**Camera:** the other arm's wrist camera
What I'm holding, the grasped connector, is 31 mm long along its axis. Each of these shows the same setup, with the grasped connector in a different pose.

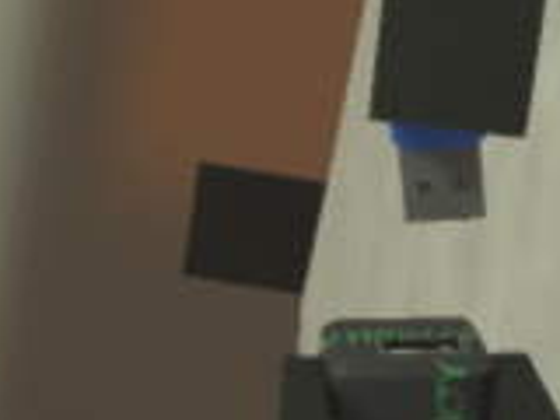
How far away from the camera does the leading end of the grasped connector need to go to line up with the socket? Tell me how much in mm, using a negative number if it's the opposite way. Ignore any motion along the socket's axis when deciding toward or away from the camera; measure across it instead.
2.3

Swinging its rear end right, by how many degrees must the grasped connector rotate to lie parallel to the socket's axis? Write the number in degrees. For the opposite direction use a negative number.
7

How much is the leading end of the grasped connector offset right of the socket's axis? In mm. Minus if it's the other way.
2.7

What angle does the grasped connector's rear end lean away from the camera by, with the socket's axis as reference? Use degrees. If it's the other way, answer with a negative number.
-7

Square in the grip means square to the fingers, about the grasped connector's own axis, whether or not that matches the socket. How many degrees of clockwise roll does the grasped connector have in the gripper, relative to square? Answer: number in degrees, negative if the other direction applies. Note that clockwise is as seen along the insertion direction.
5

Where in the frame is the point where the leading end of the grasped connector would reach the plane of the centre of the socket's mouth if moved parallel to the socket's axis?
[439, 351]

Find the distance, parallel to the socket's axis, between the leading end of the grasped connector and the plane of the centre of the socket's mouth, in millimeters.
22.0 mm

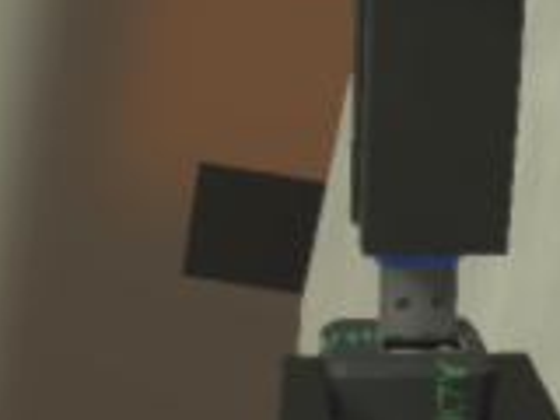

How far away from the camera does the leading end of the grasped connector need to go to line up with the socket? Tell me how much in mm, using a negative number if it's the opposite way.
-2.0

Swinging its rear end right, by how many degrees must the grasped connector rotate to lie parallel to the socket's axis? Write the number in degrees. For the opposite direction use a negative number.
2

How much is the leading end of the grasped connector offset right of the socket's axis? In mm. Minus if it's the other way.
-0.9

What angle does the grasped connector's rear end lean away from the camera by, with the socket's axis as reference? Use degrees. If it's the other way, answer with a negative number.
-1

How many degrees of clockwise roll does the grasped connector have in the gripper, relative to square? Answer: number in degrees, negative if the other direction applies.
0

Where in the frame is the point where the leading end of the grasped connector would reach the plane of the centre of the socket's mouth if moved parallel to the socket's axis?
[416, 338]

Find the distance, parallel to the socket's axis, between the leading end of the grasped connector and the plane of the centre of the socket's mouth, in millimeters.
1.4 mm

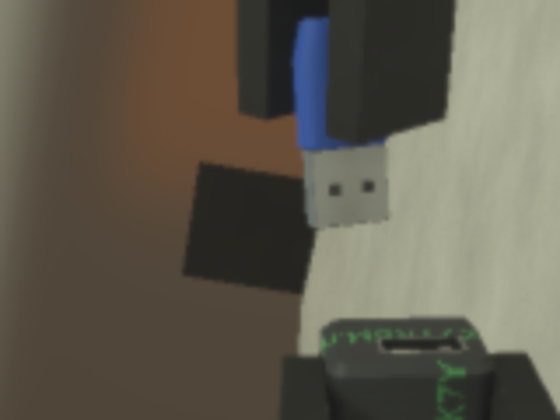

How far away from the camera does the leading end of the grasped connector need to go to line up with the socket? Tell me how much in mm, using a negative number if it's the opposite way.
-3.5

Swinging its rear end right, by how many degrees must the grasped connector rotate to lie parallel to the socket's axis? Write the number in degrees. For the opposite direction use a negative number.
5

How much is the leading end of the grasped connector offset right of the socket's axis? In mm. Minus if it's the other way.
-11.9

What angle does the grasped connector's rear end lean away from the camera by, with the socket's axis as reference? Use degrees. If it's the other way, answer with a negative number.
7

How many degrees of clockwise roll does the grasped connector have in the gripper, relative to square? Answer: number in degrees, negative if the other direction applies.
31

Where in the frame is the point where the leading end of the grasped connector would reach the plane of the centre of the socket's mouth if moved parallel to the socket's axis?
[346, 333]

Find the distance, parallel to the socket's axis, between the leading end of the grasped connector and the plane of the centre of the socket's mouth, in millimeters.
18.5 mm

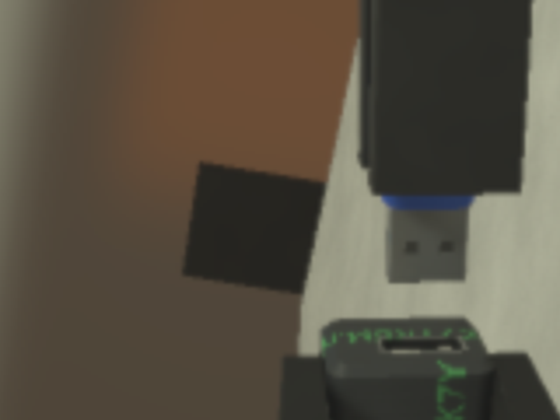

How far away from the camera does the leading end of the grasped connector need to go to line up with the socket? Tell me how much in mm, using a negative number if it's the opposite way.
0.0

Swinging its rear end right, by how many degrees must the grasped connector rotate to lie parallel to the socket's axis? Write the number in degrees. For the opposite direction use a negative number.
0

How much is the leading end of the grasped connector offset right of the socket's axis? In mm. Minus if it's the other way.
0.0

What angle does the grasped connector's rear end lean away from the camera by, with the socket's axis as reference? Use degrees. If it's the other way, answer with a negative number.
0

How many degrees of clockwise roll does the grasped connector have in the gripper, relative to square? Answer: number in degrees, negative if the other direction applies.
0

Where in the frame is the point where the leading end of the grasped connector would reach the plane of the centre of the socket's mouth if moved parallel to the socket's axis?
[421, 344]

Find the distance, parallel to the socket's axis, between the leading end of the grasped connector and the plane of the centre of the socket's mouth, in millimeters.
11.2 mm

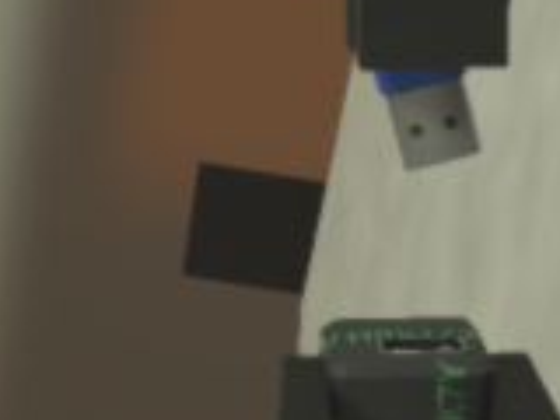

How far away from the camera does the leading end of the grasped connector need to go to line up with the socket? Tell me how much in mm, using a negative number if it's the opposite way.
-4.8

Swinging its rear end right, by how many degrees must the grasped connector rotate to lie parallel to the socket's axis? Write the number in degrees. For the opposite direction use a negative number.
17

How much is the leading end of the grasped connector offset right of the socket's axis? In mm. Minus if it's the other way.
2.2

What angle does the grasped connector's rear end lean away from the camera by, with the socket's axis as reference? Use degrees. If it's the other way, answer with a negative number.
3

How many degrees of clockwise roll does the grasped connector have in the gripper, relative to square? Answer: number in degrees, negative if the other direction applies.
15

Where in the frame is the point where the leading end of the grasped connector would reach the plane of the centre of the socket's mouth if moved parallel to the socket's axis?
[436, 332]

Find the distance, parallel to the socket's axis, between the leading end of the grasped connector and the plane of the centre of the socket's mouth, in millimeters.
28.6 mm

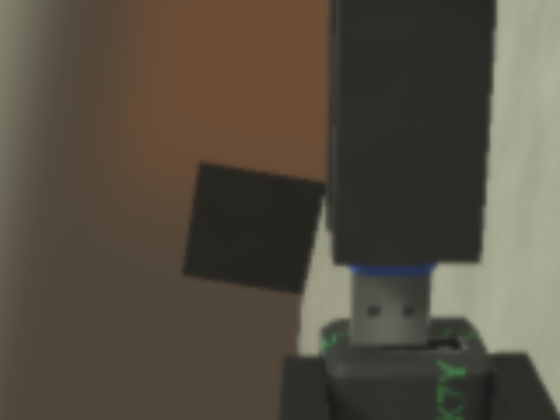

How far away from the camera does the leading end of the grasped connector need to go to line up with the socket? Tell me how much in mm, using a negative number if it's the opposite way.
0.7

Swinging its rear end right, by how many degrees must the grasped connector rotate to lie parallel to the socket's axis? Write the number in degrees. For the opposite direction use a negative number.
0

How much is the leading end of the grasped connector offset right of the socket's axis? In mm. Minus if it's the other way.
-5.2

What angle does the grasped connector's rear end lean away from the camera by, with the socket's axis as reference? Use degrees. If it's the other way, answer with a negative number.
0

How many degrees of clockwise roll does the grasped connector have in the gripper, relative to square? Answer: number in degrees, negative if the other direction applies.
0

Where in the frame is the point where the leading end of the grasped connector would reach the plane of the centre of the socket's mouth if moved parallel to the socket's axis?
[388, 345]

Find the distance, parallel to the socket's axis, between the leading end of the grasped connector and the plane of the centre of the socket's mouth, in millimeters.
0.9 mm

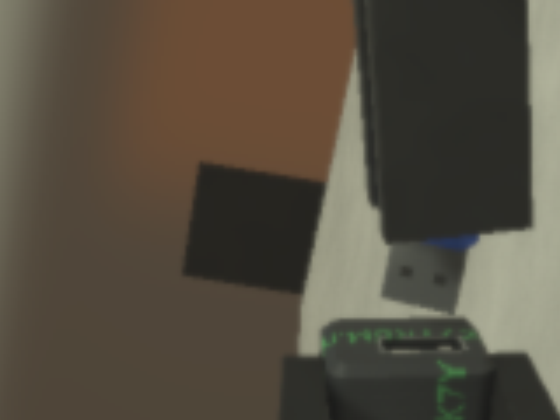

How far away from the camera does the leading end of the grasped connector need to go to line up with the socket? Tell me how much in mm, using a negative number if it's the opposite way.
-3.6

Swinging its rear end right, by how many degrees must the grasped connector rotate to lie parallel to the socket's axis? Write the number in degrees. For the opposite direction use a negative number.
-8

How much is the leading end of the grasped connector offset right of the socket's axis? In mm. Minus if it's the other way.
-0.8

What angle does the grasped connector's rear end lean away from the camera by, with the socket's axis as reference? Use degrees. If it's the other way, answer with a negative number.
-9

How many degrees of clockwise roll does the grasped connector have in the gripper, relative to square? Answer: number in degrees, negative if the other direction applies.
17

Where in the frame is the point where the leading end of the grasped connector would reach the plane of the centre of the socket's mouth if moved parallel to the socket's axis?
[417, 334]

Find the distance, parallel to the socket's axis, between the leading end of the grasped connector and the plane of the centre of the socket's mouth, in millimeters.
5.9 mm

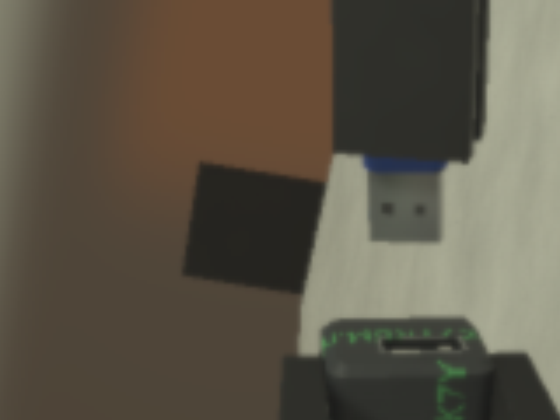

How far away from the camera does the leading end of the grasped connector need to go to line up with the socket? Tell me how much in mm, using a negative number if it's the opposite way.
-14.6

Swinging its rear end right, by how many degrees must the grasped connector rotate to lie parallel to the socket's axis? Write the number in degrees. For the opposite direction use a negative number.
3

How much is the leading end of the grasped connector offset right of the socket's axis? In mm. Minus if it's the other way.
-3.1

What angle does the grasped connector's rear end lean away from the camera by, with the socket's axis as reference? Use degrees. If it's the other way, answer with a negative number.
2

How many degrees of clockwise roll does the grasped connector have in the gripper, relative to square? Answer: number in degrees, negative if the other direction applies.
0

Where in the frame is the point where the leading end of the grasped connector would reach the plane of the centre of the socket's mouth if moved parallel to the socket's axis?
[404, 308]

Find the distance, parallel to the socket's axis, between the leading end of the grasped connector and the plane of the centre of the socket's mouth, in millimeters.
12.2 mm
